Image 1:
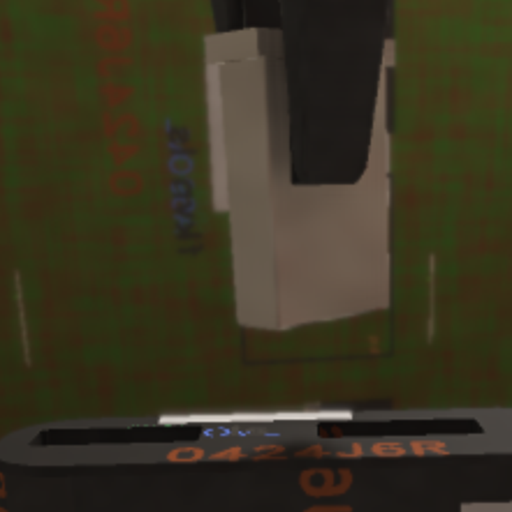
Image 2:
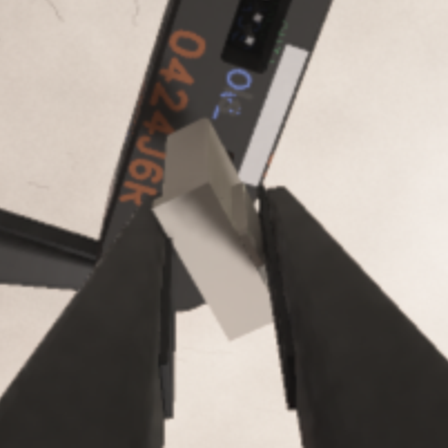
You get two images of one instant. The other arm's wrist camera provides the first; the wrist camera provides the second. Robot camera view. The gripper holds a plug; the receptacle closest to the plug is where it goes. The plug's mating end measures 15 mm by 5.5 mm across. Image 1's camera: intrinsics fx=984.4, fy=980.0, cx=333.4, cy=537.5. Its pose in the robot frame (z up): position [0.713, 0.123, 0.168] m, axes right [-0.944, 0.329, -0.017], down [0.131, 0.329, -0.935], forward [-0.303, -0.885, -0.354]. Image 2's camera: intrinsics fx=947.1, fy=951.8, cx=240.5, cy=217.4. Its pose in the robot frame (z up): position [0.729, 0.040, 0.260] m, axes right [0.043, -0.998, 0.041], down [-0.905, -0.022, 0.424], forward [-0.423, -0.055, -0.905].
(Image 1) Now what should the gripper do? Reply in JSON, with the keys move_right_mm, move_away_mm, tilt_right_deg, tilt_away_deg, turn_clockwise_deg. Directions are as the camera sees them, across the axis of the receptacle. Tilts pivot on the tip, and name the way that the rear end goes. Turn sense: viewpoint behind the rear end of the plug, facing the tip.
{"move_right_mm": 7.6, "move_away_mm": 0.5, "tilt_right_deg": 1, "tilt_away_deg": 0, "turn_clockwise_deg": 45}

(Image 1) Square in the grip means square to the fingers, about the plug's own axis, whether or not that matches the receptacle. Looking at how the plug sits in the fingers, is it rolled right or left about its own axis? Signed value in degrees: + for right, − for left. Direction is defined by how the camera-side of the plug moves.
+23.2
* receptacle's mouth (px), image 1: [399, 427]
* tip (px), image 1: [316, 317]
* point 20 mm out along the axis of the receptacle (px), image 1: [400, 206]
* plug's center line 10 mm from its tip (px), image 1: [311, 201]
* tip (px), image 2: [214, 179]
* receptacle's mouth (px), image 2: [195, 198]
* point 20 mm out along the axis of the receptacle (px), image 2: [195, 270]
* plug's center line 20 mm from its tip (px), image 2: [218, 252]
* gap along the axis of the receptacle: 11 mm
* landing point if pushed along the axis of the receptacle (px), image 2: [213, 147]
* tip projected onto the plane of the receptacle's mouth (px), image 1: [319, 429]
